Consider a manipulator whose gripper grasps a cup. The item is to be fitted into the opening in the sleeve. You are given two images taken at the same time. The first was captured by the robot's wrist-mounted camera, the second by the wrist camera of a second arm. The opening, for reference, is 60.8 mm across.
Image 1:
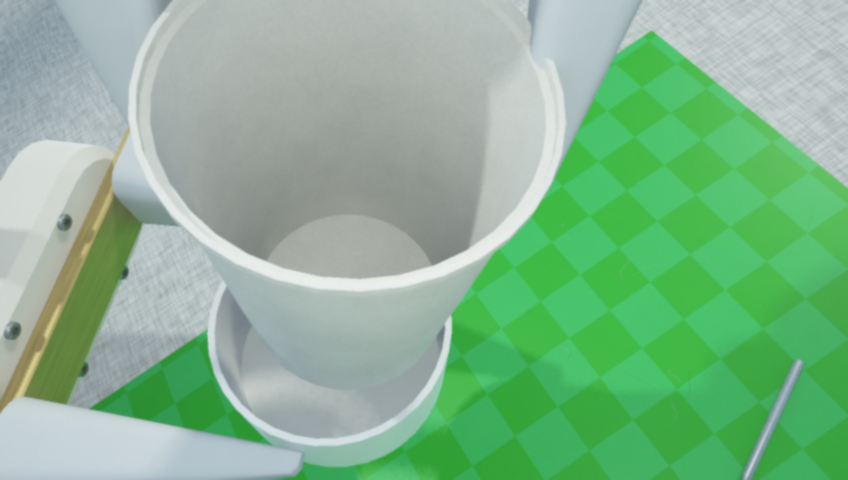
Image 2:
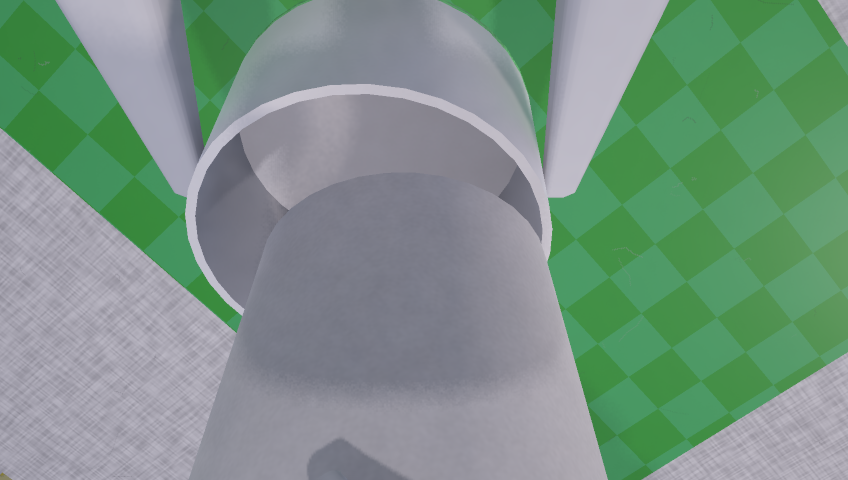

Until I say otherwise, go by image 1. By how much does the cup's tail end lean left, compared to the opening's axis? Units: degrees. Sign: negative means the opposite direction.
-4.3
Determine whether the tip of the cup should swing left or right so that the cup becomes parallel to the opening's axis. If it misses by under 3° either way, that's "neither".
right
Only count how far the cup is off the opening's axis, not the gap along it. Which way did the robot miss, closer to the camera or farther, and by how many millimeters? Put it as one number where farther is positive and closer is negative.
+3.9 mm
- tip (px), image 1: [349, 296]
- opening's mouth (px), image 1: [331, 321]
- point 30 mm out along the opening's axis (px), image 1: [318, 278]
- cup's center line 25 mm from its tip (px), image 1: [350, 257]
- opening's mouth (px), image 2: [370, 245]
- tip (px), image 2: [404, 280]
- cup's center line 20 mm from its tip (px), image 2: [402, 376]
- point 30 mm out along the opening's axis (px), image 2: [355, 383]
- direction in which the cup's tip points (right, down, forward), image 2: [-0.01, -0.72, 0.70]
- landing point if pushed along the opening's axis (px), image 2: [405, 261]
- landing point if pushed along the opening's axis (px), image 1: [350, 302]
